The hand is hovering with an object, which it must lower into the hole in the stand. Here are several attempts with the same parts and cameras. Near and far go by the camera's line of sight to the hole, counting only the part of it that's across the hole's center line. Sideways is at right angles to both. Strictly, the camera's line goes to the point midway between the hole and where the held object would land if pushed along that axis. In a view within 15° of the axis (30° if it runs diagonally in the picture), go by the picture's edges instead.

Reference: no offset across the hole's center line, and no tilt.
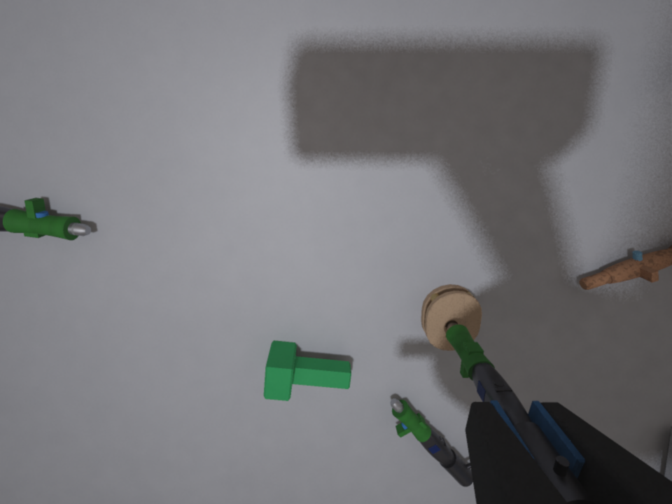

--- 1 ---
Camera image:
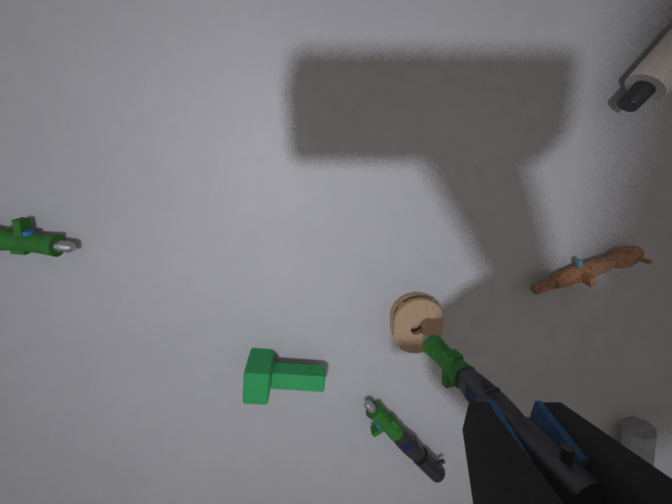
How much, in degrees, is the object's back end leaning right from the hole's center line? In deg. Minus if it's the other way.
11
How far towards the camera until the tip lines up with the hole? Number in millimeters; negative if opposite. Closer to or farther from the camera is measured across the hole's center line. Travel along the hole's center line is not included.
-2.9
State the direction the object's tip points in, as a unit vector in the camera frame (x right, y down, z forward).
[-0.21, -0.23, 0.95]
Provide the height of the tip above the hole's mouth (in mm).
11.9 mm

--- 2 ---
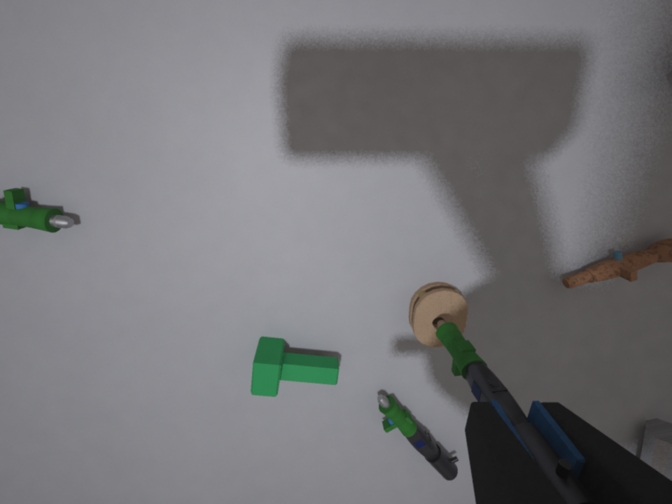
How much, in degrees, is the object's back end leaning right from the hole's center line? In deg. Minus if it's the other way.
2
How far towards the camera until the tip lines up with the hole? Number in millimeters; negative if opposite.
-1.1
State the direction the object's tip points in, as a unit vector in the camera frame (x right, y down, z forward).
[-0.09, -0.38, 0.92]
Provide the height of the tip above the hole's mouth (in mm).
2.5 mm
